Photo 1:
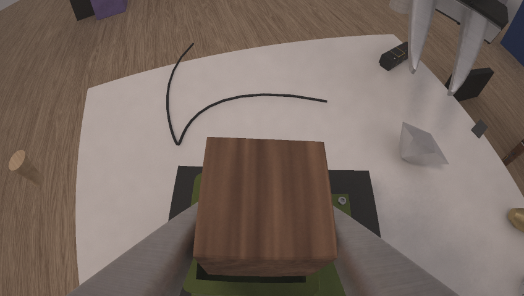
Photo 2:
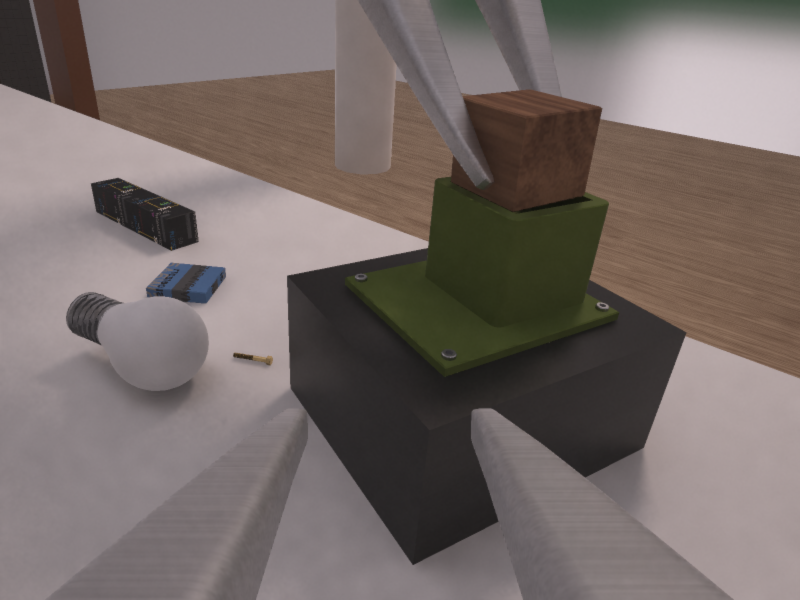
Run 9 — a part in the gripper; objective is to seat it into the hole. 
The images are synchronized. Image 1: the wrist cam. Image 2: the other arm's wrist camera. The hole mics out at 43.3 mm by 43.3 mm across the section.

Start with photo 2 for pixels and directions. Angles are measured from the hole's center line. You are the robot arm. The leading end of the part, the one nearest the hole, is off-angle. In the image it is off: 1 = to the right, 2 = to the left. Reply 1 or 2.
1
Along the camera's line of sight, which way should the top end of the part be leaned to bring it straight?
Away from the camera
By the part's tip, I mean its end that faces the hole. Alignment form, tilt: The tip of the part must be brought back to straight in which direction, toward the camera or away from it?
The tip must be brought back 2° toward the camera.
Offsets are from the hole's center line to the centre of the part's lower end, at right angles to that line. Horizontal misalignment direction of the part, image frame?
left
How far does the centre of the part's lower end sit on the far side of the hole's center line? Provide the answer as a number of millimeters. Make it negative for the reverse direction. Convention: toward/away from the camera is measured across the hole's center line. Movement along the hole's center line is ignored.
-2.6
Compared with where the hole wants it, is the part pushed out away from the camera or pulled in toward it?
Pulled in
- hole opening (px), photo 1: (252, 231)
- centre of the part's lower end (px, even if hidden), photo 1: (259, 229)
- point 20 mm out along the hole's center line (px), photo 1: (251, 214)
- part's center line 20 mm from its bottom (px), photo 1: (263, 212)
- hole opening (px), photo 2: (519, 190)
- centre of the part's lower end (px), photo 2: (515, 189)
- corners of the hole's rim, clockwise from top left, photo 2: (449, 181), (522, 171), (593, 200), (516, 213)
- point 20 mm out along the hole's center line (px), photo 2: (528, 143)
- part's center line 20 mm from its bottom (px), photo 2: (522, 142)
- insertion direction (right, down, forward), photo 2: [-0.06, 0.87, 0.49]
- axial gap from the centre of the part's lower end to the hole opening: 0.9 mm
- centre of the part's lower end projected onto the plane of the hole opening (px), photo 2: (515, 191)
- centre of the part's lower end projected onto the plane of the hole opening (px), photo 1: (259, 230)
